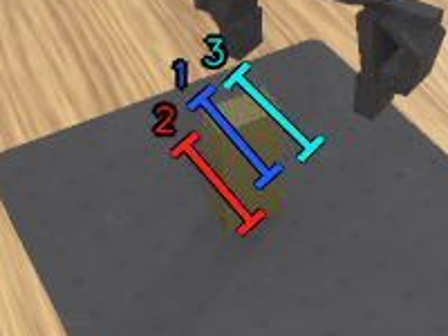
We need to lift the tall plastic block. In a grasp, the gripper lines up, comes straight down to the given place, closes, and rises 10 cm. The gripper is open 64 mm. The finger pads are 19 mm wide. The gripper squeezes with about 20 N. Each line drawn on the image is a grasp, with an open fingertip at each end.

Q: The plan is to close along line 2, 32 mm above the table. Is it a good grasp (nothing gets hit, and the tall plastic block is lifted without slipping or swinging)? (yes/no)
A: yes
